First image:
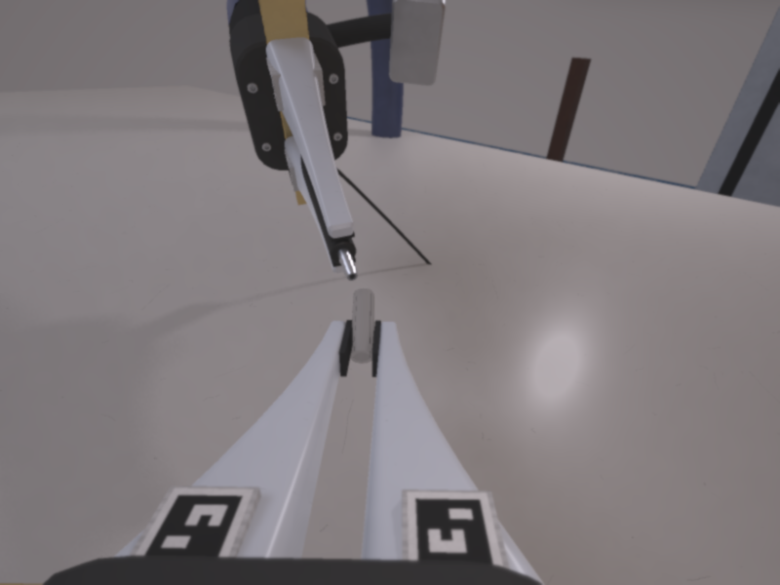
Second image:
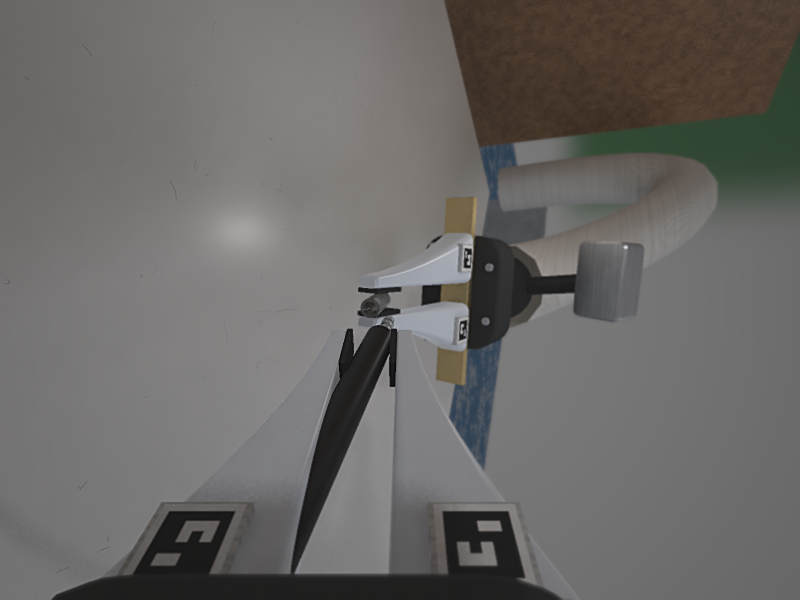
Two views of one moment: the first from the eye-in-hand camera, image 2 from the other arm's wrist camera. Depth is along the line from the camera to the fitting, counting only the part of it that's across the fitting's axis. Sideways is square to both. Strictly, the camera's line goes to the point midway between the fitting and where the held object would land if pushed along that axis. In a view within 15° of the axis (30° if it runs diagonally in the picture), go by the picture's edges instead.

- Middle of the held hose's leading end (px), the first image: (363, 294)
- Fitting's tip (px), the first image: (352, 276)
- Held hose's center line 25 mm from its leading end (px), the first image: (362, 348)
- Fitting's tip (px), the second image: (389, 320)
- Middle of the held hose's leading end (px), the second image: (370, 308)
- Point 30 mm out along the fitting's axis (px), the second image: (403, 291)
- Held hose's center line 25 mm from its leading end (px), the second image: (380, 300)
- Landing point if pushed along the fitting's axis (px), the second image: (368, 310)
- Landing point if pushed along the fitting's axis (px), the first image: (362, 291)
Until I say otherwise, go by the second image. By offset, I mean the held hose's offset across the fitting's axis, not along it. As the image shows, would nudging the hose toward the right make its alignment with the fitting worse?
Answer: No
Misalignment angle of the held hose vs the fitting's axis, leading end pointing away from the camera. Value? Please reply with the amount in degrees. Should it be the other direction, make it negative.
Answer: -16.7
